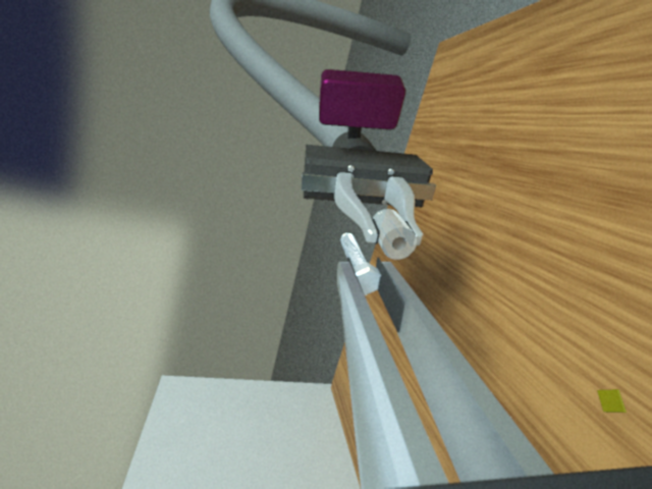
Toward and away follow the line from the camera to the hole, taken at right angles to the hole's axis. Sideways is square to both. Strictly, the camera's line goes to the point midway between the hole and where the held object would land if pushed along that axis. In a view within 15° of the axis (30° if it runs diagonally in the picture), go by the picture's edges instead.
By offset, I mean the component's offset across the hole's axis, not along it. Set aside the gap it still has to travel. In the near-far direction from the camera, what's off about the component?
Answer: It's too near the camera.
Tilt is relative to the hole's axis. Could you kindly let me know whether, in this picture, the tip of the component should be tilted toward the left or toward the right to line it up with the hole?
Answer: The tip should be tilted toward the right.
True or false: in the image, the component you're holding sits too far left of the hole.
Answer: True
